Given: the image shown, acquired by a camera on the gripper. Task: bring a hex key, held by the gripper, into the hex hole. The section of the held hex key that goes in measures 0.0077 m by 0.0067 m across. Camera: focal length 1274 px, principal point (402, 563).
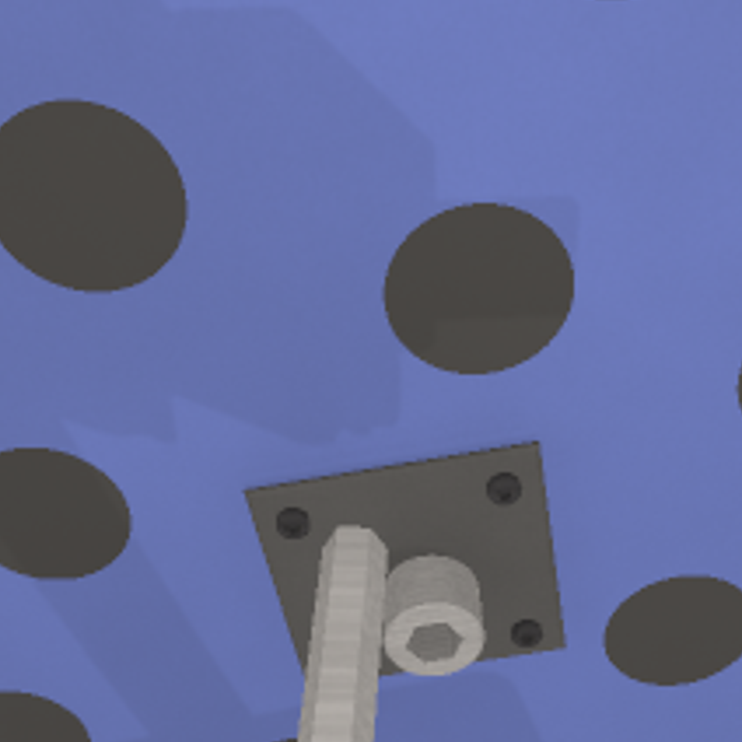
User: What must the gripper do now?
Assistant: Swing the hex key's rear end 5 deg to the right, pivoting on its tip. Twist it 9 deg anticlockwise, as seen from its rear end. Shift the hex key 9.4 mm to the right and 24.8 mm away from the viewer. Then slide it straight in.
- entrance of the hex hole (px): (434, 642)
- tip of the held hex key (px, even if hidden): (355, 546)
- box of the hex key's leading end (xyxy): [329, 527, 381, 564]
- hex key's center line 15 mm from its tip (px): (346, 635)
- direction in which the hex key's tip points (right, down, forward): [0.04, -0.66, 0.75]
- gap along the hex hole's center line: 8.3 mm
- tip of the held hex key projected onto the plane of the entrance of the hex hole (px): (354, 503)
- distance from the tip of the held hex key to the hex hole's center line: 26.5 mm
